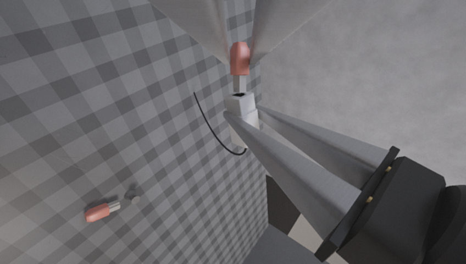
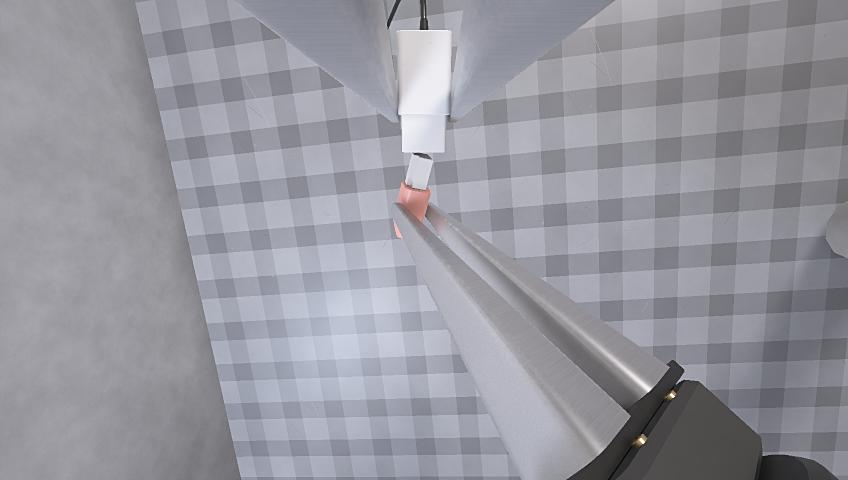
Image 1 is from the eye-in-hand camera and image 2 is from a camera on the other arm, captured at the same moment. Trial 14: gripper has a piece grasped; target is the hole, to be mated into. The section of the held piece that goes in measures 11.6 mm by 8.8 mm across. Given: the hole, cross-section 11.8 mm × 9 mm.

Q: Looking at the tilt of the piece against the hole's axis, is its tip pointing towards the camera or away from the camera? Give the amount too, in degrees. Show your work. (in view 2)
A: Tip at (424, 155)
20 mm back along its center line: (414, 195)
If it were straight, that would be at (424, 197)
The difference has a component of 0.5 px away from the camera
At about 0.48 px/mm, that's 0.5 / 0.48 = 1.0 mm
Its rear end leans asin(1.0 / 20) = 3° that way, so its tip points towards the camera
Answer: Towards, 3 degrees
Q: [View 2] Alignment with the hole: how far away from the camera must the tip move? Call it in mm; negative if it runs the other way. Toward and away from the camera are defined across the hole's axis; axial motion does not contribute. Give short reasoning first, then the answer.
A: View 2: tip at (424, 155), hole at (424, 149)
View 1: tip at (239, 92), hole at (238, 94)
Let g be the gap along the axis, d the offset away from view 2's camera, and s the offset to the right in view 2
s ≈ 0.1 mm
In view 2 it looks 2.9 mm out along the axis: 0.99 g - 0.12 d = 2.9
In view 1 it looks 1.0 mm across the axis (right is positive): -0.66 d - 0.75 s = 1.0
Solving: g = 2.7 mm, d = -1.6 mm
Answer: 1.6
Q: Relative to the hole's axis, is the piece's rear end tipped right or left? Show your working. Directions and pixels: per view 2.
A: Tip at (424, 155)
20 mm back along its center line: (414, 195)
If it were straight, that would be at (424, 197)
The difference has a component of 10.1 px left
At about 2.03 px/mm, that's 10.1 / 2.03 = 5.0 mm
Its rear end leans asin(5.0 / 20) = 14° that way, so its tip points right
Answer: Left
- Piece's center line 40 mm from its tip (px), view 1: (239, 44)
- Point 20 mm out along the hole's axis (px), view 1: (235, 73)
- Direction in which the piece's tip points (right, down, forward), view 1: [0.01, 0.96, 0.27]
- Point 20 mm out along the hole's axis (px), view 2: (424, 190)
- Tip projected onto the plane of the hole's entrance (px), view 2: (424, 149)
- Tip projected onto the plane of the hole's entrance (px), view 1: (239, 95)
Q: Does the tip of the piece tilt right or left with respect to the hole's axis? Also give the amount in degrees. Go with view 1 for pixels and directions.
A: Left, 9 degrees
